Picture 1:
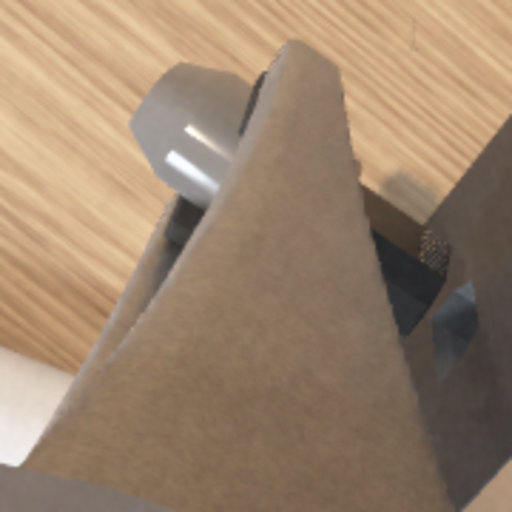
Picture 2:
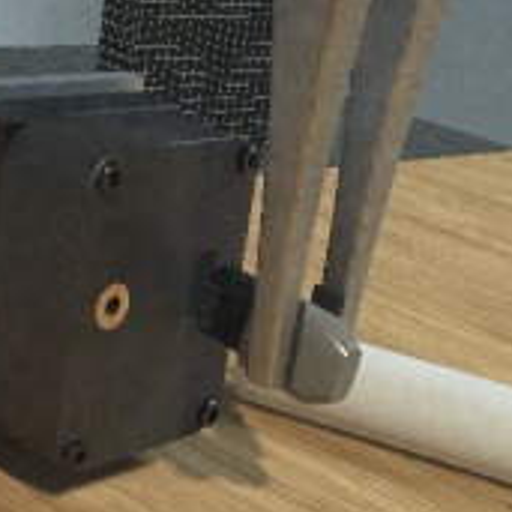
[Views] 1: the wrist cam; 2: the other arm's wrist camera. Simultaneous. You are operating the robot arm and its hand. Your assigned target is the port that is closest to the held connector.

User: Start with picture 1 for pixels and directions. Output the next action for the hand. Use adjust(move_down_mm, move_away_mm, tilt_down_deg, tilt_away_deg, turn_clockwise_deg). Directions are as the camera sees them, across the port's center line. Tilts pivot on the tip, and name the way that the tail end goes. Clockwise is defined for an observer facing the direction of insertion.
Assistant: adjust(2.4, 0.0, 1, -8, 0)
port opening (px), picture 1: (454, 326)
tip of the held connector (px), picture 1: (430, 286)
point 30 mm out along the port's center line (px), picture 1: (238, 185)
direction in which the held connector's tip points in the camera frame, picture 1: [0.82, 0.58, -0.02]
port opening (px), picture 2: (201, 287)
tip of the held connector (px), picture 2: (211, 298)
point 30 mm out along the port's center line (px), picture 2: (305, 328)
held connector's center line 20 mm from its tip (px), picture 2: (279, 337)
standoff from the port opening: 5.0 mm
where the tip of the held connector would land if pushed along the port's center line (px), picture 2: (194, 292)
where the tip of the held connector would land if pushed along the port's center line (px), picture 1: (465, 309)
